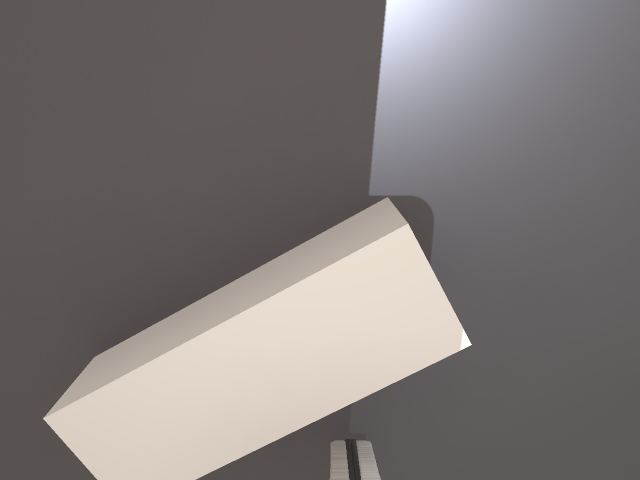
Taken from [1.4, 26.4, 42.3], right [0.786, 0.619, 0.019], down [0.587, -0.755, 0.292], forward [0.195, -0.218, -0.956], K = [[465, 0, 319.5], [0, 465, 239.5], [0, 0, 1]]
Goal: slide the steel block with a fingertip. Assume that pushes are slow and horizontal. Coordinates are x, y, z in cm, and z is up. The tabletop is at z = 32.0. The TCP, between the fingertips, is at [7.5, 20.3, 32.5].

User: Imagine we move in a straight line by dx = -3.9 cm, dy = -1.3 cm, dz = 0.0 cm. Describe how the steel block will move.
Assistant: It slides, and turns clockwise by about 15° (seen from above).
